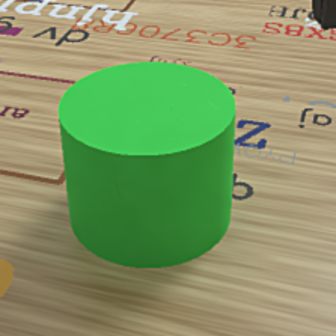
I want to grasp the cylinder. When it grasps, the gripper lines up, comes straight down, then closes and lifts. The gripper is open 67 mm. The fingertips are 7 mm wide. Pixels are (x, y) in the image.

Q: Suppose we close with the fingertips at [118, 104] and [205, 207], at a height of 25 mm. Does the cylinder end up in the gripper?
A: Yes
